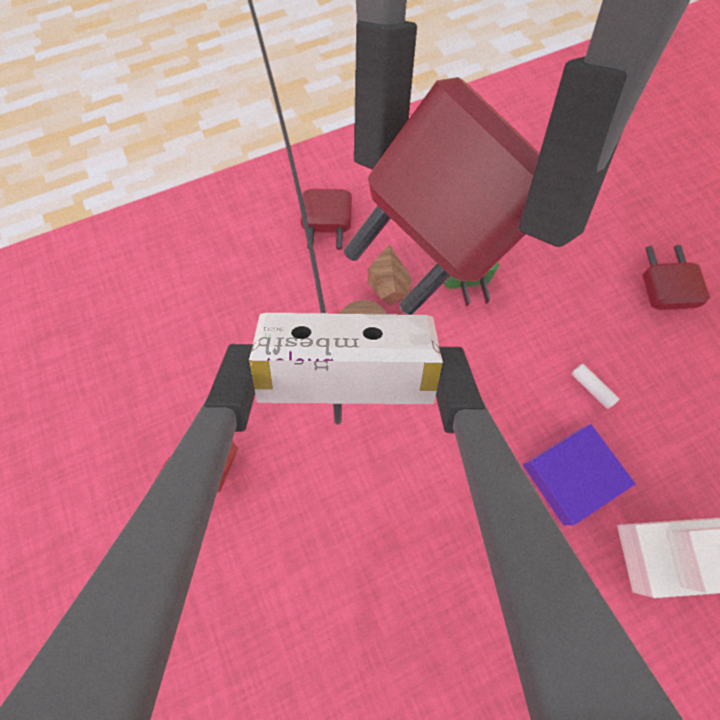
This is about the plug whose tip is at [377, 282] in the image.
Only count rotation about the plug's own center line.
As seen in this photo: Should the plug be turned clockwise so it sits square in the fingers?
yes
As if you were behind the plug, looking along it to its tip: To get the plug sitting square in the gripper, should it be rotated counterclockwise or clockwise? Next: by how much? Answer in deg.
clockwise, 22.6 degrees
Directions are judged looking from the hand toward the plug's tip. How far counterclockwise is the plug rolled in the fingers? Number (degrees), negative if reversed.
22.6
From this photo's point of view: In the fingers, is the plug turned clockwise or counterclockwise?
counterclockwise
